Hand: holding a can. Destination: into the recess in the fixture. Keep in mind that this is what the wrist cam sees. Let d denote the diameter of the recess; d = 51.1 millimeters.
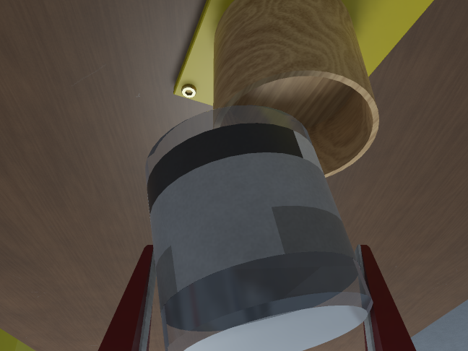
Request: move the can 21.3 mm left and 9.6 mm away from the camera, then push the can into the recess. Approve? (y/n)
No. That move goes the wrong way. Swing the can's rear end 10° left and 2° towards the camera, pivoting on its leading end. Shift the can 21.3 mm right and 9.6 mm away from the camera. Then slide it straight in.
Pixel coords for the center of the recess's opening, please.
(295, 137)
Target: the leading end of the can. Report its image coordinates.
(229, 161)
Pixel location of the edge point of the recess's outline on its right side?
(371, 130)
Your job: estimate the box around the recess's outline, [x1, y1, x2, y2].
[219, 76, 372, 181]
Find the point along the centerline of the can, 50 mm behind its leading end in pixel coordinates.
(270, 327)
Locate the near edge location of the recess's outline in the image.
(296, 76)
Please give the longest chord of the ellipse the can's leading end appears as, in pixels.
153 px
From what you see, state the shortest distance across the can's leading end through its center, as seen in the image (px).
93 px
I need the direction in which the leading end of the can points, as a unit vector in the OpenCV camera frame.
[-0.23, -0.84, 0.50]
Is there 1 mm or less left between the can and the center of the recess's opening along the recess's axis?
No
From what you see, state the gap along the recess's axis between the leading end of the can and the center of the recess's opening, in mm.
15.7 mm
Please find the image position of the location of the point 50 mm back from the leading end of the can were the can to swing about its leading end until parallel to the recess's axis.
(232, 331)
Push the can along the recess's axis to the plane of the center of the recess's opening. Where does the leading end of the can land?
(228, 122)
